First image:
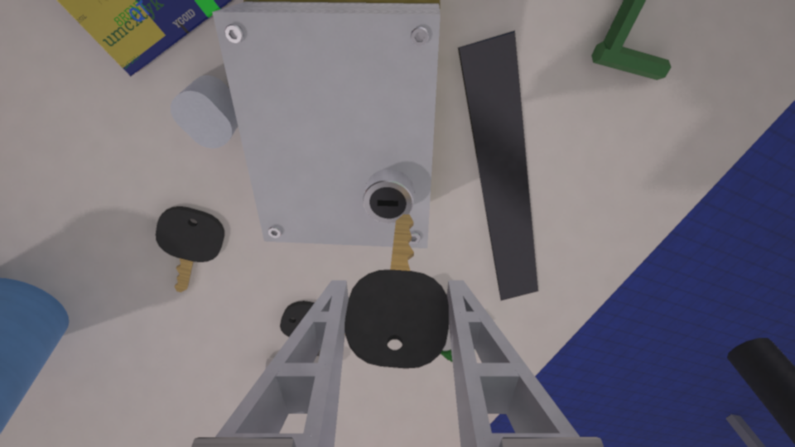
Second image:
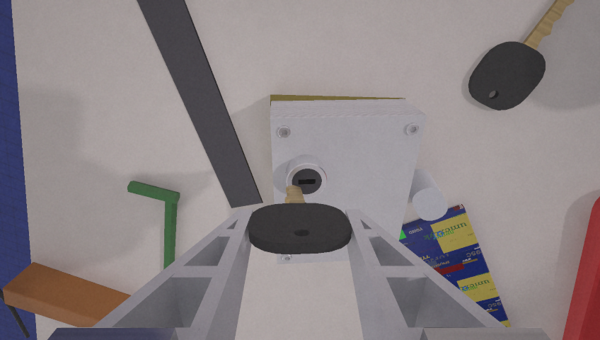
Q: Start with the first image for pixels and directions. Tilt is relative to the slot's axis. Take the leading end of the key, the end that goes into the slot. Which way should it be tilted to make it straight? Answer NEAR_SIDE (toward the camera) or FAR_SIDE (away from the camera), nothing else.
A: FAR_SIDE
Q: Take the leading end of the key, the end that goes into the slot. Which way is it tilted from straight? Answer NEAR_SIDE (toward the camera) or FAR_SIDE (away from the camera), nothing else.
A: NEAR_SIDE
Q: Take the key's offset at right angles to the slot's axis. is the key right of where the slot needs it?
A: yes
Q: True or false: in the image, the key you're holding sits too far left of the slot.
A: False
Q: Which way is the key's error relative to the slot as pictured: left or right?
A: Right
